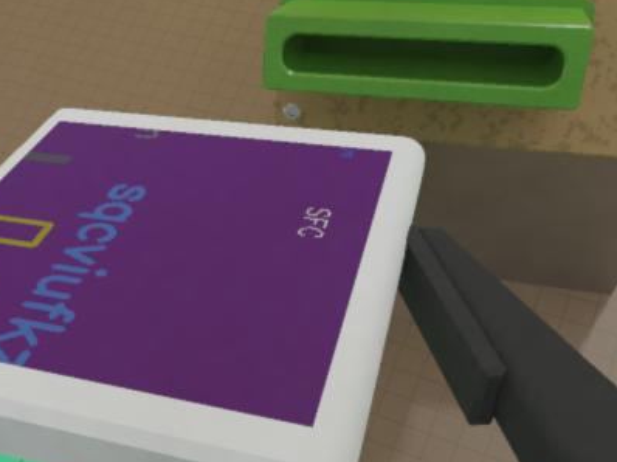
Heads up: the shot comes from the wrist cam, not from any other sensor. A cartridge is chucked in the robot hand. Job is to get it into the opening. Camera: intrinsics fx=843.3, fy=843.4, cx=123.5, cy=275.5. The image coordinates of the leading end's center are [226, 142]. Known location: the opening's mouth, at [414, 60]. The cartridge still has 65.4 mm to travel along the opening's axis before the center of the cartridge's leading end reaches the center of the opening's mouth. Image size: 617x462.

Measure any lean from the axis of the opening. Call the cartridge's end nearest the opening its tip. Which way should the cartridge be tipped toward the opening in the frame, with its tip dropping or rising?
dropping
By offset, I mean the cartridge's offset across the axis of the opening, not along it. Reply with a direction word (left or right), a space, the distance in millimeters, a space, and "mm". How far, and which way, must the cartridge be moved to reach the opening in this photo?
right 19 mm
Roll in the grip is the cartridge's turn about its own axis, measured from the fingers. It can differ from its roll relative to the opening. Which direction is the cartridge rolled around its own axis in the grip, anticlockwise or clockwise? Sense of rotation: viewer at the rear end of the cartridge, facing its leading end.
anticlockwise
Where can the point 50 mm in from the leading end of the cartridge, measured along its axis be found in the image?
[71, 388]
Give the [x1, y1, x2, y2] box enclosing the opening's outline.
[282, 34, 561, 87]
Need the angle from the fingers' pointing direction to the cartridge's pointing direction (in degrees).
23°
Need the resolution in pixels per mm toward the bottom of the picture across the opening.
5.3
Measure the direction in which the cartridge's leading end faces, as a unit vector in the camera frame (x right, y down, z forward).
[0.37, -0.56, 0.74]
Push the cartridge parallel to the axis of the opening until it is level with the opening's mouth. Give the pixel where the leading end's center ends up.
[315, 53]
